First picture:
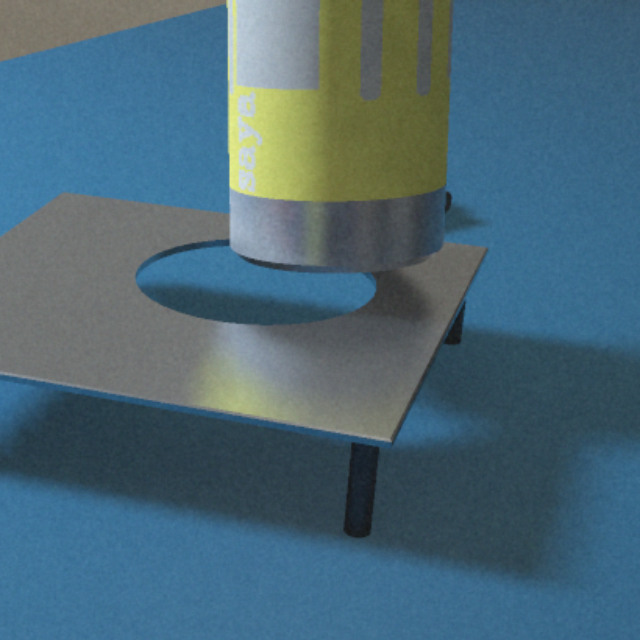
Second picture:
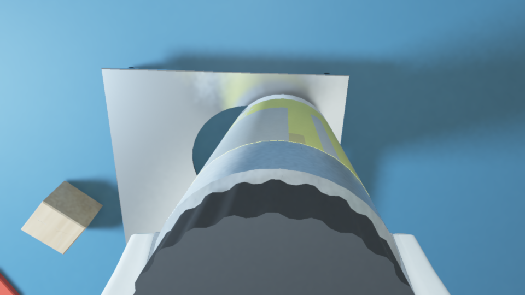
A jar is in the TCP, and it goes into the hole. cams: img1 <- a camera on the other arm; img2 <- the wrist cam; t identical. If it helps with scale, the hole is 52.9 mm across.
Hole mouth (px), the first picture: [255, 278]
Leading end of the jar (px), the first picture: [335, 252]
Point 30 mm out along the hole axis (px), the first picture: [262, 144]
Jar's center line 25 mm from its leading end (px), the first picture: [337, 137]
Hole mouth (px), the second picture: [247, 158]
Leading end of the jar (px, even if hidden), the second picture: [280, 144]
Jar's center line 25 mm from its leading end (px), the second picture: [280, 161]
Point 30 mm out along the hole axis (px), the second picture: [246, 189]
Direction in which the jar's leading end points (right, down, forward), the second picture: [0.06, -0.27, 0.96]
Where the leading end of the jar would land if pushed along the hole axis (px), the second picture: [280, 140]
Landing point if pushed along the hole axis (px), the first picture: [334, 273]
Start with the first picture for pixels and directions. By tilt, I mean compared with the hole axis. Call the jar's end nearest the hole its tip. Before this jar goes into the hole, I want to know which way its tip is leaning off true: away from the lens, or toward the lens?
Toward the lens
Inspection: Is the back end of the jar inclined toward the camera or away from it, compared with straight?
The back end is inclined 8° away from the camera.
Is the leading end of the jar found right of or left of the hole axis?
Right
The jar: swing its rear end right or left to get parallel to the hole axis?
Right
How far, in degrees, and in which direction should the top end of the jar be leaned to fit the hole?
4° to the right
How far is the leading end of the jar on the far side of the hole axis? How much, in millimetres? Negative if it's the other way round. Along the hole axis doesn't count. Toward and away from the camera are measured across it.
5.9
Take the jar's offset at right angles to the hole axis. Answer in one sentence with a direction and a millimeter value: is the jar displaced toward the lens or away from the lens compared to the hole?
It is displaced 5.9 mm away from the lens.
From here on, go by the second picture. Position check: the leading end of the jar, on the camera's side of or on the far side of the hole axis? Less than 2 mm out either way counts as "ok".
Camera's side
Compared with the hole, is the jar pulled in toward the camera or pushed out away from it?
Pulled in
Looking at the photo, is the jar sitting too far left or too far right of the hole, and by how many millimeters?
Too far right, 16.2 mm
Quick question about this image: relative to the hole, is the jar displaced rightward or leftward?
It's displaced rightward.
